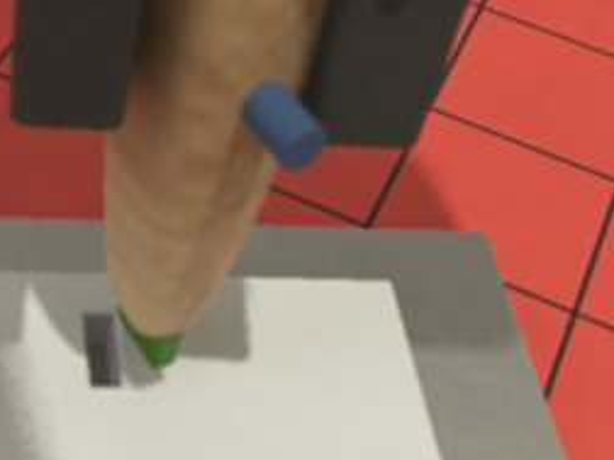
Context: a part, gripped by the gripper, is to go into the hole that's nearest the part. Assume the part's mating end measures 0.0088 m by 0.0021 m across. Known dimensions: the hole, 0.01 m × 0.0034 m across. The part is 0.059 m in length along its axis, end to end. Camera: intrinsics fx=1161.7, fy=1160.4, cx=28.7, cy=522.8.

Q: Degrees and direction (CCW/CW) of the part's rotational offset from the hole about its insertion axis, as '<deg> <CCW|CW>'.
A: 21 CCW

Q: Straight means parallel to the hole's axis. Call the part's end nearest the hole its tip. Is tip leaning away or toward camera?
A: toward

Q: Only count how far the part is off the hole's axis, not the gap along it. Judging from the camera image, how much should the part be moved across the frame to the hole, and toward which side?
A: 4 mm toward the left
